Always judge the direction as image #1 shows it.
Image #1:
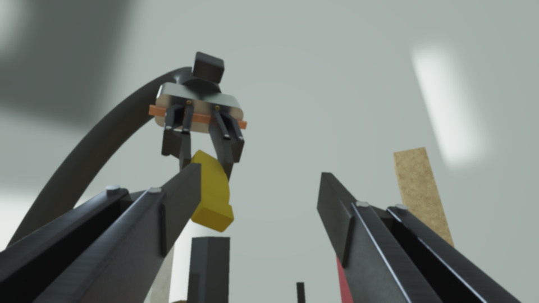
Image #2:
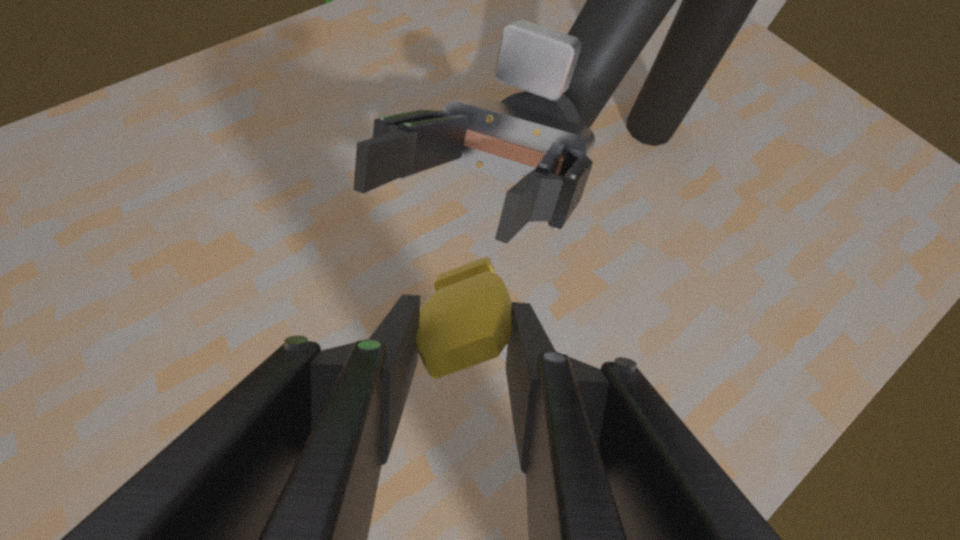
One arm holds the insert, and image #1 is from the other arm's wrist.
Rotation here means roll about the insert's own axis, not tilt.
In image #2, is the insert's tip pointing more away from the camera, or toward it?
away
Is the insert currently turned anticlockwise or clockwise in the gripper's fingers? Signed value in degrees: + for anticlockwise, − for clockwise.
-26
